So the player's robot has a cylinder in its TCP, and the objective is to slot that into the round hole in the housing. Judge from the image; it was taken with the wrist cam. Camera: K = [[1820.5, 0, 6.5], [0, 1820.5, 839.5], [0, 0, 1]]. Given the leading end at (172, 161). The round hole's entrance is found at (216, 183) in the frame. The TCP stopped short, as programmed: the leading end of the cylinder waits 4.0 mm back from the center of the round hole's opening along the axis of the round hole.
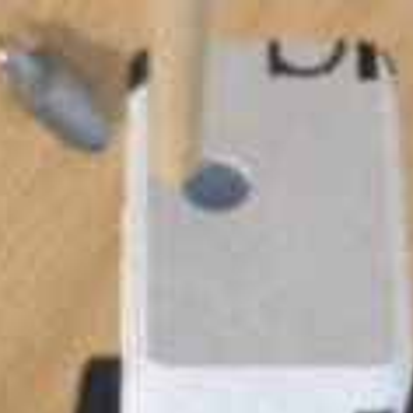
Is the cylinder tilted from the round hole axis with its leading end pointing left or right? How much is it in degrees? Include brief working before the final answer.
Leading end at (172, 161)
10 mm back along its center line: (176, 79)
If it were straight, that would be at (178, 70)
The difference has a component of 0.5 px left
At about 12.6 px/mm, that's 0.5 / 12.6 = 0.0 mm
Its tail end leans asin(0.0 / 10) = 0° that way
Final answer: 0°
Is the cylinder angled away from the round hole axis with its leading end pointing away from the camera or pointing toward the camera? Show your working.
If it were straight, the cylinder would be seen about 43° from end-on
It's seen about 38° from end-on
Its tail end leans 43 - 38 = 5° toward the camera, so its leading end points away from the camera
Final answer: Away
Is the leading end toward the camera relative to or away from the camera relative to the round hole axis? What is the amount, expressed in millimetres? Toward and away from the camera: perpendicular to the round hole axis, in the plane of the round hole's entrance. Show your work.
Leading end at (172, 161), round hole at (216, 183)
Gap along the axis ≈ 4.0 mm
Pushed straight in, it lands at (171, 194)
Its miss has a component of 12.8 px toward the camera
Scale that way ≈ 9.1 px/mm
Offset = 12.8 / 9.1 = 1.4 mm
Final answer: 1.4 mm toward
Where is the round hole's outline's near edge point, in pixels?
(214, 211)
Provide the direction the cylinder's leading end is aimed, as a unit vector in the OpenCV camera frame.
[0.06, 0.30, 0.95]
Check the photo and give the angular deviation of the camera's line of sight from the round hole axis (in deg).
42
